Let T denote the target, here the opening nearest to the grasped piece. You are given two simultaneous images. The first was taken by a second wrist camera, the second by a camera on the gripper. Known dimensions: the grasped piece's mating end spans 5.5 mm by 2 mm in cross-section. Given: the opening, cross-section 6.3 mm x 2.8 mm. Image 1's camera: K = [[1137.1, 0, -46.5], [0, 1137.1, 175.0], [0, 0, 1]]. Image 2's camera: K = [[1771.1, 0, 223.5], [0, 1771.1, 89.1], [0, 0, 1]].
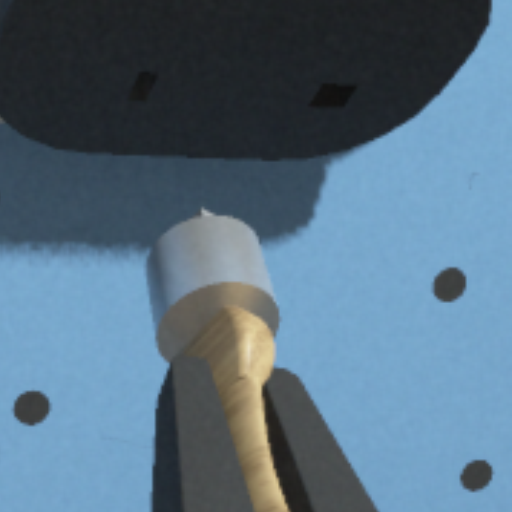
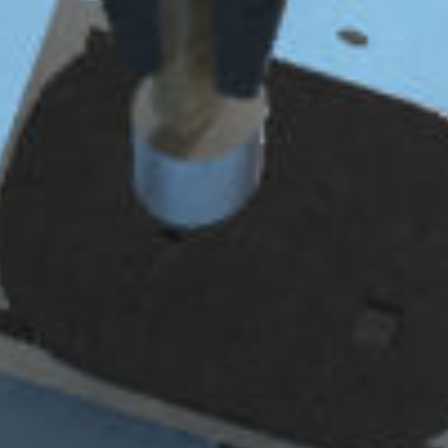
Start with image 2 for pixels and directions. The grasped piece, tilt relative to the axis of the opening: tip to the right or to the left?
Right
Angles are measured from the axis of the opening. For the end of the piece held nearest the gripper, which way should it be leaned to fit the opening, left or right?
right
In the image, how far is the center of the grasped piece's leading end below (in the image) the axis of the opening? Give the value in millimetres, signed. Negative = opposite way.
-0.8
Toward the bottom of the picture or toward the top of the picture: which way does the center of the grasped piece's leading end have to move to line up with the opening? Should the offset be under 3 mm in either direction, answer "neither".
neither
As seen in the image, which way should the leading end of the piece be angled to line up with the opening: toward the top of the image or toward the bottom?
top
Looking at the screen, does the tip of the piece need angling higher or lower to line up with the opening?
Higher
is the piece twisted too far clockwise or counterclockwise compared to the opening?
clockwise
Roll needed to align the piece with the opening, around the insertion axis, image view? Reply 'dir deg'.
ccw 22
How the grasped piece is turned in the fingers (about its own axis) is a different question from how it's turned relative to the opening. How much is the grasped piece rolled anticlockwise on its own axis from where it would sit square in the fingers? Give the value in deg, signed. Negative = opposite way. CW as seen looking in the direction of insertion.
-22
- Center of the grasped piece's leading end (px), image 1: (194, 225)
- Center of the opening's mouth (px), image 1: (142, 87)
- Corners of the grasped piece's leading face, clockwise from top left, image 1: (200, 206), (214, 213), (187, 242), (174, 236)
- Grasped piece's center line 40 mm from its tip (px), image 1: (251, 481)
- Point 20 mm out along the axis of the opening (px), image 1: (166, 209)
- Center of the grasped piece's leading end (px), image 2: (196, 207)
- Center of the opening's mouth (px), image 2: (163, 255)
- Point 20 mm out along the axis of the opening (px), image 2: (169, 220)
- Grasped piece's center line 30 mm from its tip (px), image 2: (201, 36)
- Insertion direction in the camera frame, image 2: [-0.06, 0.29, 0.96]
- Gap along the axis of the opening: 23.2 mm
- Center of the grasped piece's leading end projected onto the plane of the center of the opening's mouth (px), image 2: (187, 249)
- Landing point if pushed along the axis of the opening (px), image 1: (164, 80)
